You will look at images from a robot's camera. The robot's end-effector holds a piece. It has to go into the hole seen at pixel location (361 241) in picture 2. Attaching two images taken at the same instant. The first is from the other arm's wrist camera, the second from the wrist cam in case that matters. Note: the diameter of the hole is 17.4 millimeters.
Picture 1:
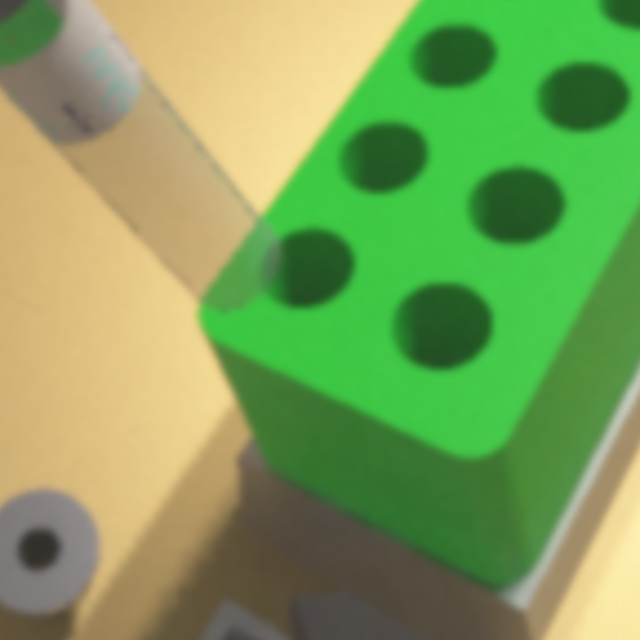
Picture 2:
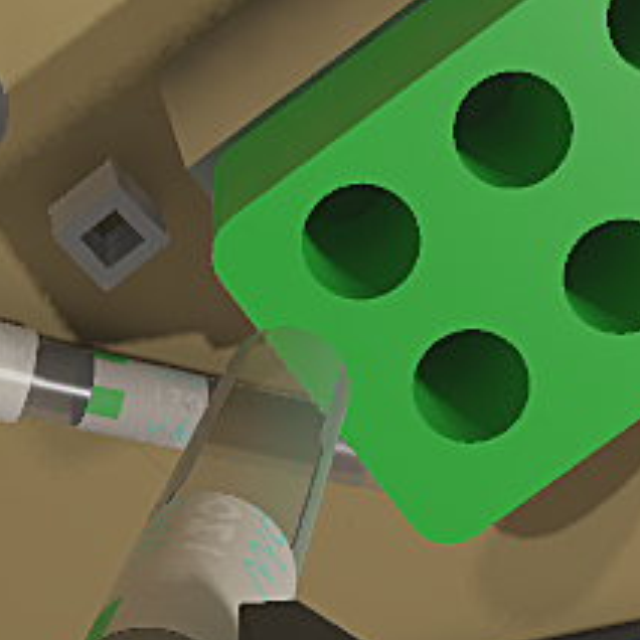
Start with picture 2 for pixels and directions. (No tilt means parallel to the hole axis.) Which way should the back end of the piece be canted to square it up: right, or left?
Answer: It should be canted right.
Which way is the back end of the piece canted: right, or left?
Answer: It's canted left.
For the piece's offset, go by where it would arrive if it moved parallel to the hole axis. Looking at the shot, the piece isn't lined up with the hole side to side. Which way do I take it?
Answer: Right
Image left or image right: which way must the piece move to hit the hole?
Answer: Image right
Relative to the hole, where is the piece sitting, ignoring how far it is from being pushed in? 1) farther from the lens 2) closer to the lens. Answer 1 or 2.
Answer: 1
